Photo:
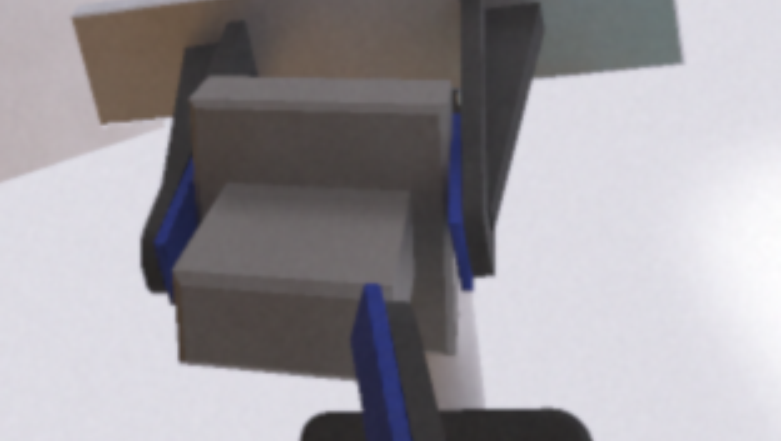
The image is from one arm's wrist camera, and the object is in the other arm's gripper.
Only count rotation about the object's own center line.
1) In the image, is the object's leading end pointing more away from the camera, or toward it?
Toward
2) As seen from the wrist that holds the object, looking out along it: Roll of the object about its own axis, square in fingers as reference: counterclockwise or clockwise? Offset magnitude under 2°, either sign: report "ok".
Counterclockwise
